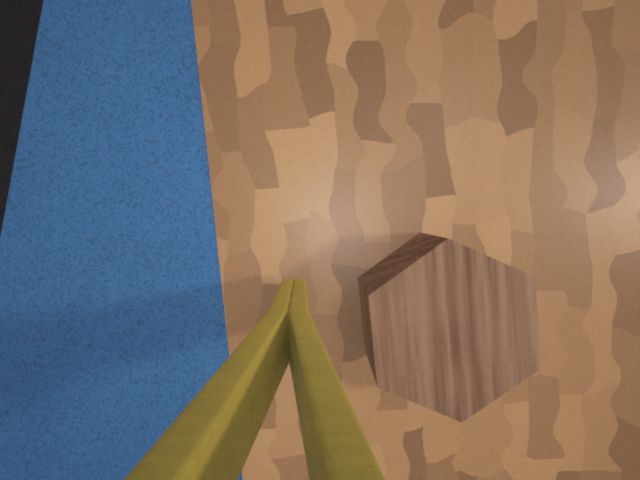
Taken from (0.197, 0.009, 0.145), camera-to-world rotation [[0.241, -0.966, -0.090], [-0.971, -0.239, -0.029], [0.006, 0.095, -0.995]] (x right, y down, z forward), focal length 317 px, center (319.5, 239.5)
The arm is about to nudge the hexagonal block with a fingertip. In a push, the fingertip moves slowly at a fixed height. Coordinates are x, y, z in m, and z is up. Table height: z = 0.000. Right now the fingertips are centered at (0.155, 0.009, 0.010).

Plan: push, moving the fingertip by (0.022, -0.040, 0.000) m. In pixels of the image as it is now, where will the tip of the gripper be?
(395, 276)

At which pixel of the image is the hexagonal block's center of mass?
(439, 318)

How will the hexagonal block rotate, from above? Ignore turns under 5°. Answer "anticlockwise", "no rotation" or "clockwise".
clockwise

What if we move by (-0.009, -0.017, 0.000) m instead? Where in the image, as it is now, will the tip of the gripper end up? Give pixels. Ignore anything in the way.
(326, 331)

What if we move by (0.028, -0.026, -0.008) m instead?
(364, 253)

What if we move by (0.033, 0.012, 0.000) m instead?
(284, 223)
